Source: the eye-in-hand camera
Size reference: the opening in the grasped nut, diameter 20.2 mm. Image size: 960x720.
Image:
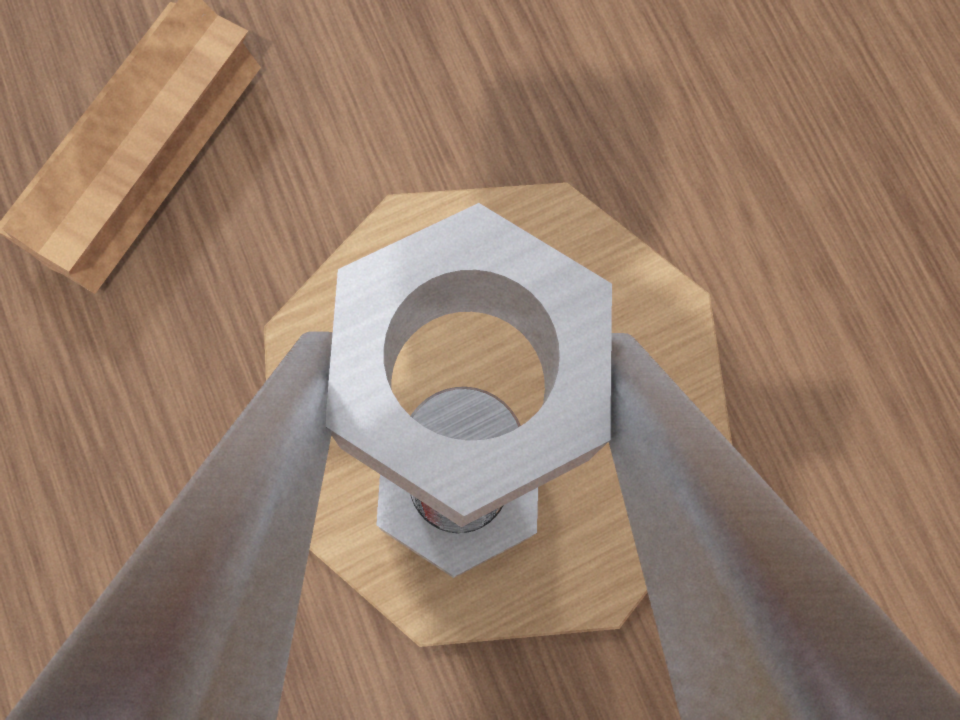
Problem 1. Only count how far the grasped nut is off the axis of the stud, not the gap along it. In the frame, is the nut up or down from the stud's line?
It's up from the line in the frame.

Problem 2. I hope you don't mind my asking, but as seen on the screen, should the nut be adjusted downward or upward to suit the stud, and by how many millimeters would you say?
Downward, 4 mm
